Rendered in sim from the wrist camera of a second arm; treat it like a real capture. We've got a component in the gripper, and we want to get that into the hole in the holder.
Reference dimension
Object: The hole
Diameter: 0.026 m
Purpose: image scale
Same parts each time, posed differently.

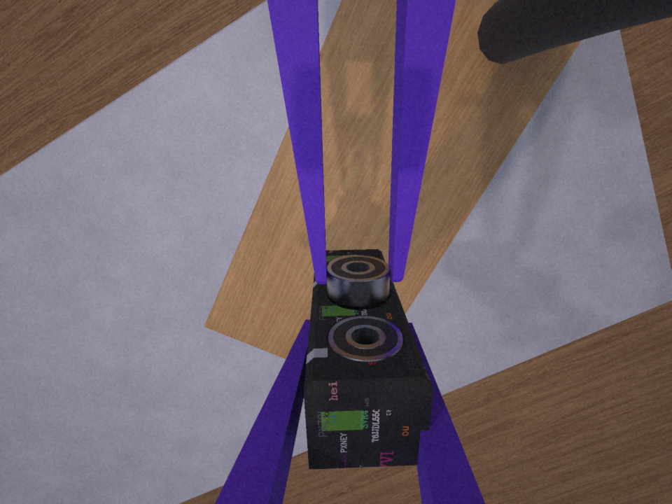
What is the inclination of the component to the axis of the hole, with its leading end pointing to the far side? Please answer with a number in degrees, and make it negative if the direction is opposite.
0

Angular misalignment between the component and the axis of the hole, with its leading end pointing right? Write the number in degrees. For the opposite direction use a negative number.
0
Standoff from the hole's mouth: 1.3 mm

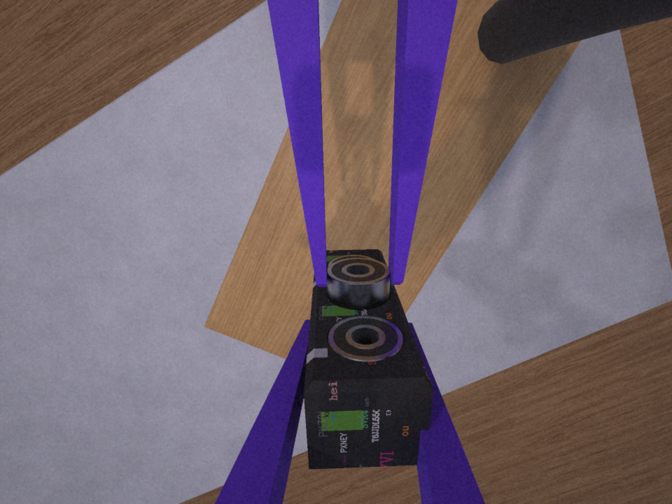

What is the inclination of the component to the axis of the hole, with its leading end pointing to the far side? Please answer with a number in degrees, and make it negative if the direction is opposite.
0

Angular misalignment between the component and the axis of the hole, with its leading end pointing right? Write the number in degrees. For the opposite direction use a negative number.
0
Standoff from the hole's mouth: 0.2 mm
